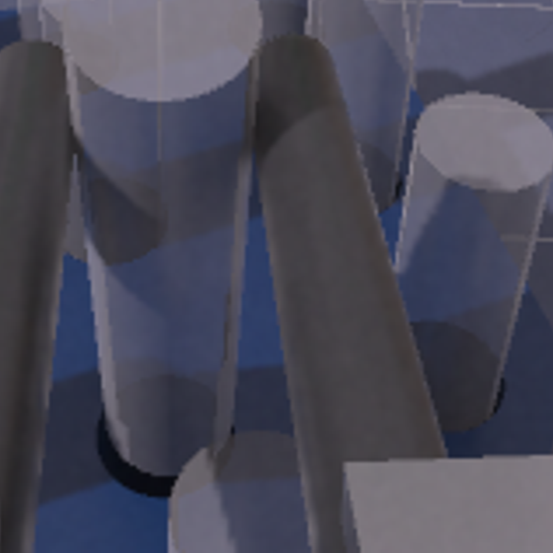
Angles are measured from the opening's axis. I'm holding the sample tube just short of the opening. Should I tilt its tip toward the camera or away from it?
Toward the camera.
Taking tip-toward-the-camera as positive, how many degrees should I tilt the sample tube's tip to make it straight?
12.1 degrees
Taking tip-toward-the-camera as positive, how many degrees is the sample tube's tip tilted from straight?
-12.1 degrees
